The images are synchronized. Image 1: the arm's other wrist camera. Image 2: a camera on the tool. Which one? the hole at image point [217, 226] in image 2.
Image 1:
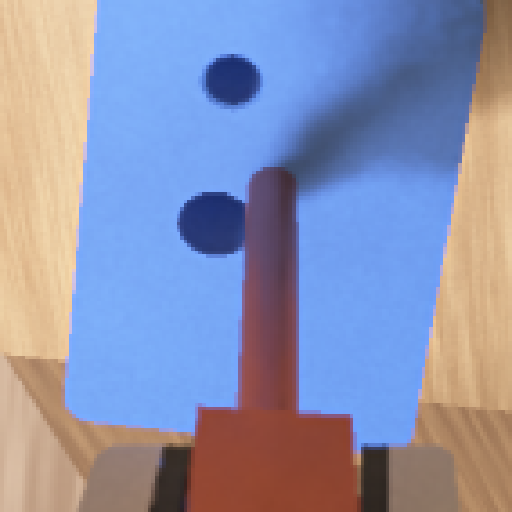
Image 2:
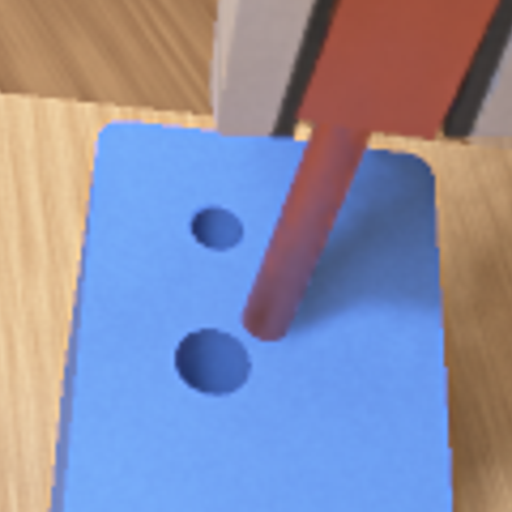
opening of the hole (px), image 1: [232, 82]
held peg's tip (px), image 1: [272, 189]
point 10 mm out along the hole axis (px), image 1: [219, 150]
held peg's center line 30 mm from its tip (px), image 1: [267, 430]
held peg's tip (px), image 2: [265, 321]
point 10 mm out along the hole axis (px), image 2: [232, 167]
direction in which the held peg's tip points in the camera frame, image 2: [-0.08, 0.67, 0.74]
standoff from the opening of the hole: 0.4 mm
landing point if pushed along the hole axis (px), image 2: [264, 323]
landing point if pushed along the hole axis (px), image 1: [272, 186]
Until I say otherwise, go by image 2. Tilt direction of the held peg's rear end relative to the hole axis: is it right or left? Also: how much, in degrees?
right, 3°
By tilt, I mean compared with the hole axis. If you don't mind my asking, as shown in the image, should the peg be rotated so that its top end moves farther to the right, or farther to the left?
Its top end should move 3° farther to the left.
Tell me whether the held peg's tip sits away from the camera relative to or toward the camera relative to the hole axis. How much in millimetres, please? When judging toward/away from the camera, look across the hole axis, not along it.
toward, 9.2 mm
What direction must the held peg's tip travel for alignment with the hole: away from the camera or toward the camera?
away
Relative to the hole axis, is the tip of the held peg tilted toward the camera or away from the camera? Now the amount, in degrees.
toward, 5°
